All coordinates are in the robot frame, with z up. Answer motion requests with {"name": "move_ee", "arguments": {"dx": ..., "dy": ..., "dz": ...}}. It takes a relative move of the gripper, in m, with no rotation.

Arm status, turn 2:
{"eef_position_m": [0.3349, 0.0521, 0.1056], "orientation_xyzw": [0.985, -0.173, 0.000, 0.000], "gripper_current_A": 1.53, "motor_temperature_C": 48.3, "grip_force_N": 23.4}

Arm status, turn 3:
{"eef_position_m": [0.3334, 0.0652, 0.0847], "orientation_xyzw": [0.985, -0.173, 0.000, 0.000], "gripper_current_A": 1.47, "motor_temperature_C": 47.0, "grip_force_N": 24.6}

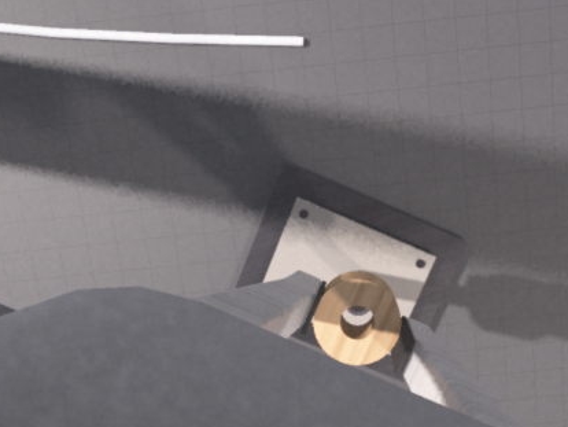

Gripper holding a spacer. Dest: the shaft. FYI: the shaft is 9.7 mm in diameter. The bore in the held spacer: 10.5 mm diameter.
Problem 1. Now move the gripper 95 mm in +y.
{"name": "move_ee", "arguments": {"dx": 0.0000, "dy": 0.0950, "dz": 0.0000}}

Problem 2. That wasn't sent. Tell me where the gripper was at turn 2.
[0.3349, 0.0521, 0.1056]

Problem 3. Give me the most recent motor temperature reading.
47.0 C
